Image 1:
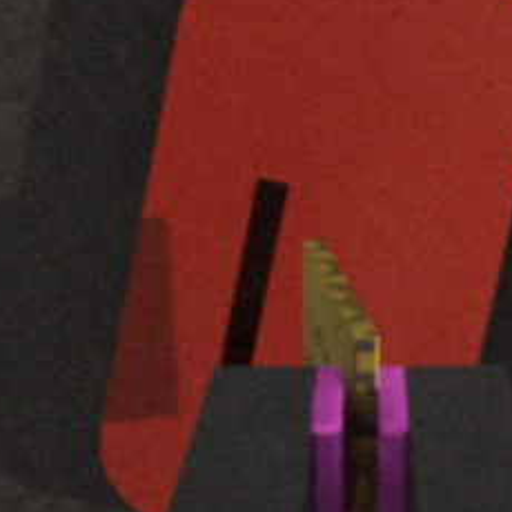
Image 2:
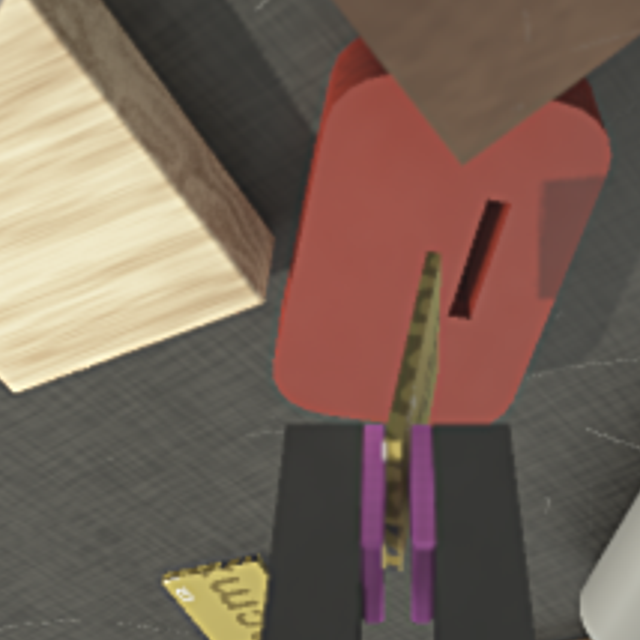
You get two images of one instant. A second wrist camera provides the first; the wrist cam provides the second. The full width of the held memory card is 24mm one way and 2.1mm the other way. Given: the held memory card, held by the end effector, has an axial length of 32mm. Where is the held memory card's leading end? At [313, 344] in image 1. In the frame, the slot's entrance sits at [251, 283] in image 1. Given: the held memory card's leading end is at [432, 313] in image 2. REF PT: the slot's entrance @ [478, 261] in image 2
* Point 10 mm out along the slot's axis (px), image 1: [244, 307]
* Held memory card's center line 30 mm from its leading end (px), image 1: [362, 458]
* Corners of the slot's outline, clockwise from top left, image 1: [256, 177], [289, 184], [247, 387], [214, 381]
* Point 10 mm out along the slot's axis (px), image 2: [483, 308]
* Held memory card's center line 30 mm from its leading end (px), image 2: [395, 494]
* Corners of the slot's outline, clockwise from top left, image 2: [487, 198], [512, 203], [470, 319], [447, 316]
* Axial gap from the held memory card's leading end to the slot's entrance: 13.9 mm
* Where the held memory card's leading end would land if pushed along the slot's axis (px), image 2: [429, 247]
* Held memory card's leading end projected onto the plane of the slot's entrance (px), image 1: [317, 307]
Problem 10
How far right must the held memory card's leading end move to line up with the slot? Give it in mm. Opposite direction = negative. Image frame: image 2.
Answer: 7.6
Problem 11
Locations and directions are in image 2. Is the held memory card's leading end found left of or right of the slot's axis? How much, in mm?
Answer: Left, 7.6 mm
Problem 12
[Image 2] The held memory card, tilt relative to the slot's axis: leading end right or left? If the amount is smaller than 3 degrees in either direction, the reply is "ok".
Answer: Right
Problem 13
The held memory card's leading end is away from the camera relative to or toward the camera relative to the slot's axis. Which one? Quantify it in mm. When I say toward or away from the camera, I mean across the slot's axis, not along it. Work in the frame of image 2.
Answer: Toward, 3.7 mm
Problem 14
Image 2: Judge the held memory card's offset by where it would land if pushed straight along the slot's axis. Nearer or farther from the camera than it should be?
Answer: nearer
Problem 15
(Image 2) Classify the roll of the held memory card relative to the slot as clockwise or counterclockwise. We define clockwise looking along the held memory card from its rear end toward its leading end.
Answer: Counterclockwise
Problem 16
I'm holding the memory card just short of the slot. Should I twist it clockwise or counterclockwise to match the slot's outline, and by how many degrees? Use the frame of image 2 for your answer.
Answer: Clockwise, 12.2 degrees.
